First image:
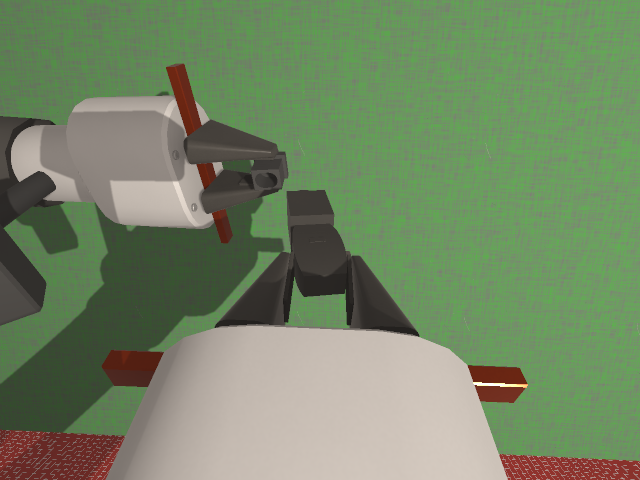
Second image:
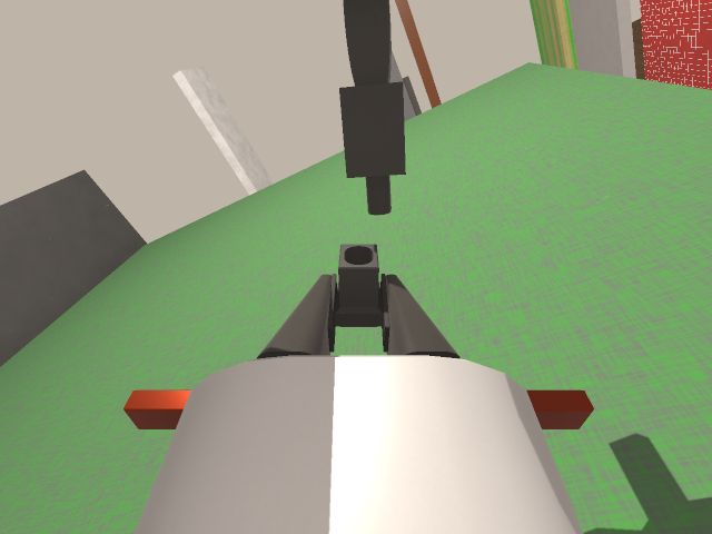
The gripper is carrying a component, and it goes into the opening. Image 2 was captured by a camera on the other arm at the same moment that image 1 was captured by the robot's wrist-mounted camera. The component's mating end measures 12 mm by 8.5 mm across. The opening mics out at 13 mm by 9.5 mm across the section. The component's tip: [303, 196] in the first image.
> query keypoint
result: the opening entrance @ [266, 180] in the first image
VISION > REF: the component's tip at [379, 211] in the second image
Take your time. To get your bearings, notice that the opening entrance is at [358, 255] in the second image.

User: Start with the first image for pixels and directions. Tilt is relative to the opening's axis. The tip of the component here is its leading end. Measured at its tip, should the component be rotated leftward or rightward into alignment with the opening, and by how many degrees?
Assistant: Rightward, 8°
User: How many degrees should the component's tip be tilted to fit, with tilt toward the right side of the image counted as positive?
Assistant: 8°
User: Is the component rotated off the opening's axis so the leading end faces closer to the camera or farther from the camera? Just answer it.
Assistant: Farther
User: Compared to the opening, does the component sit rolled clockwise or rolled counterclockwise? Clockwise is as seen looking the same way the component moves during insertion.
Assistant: Clockwise
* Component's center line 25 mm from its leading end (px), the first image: [308, 217]
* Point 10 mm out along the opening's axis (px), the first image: [263, 188]
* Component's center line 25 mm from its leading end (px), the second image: [375, 139]
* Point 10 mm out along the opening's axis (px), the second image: [358, 227]
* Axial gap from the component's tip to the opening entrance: 6.7 mm
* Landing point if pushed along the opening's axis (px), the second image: [379, 228]
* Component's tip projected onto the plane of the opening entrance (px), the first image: [303, 190]
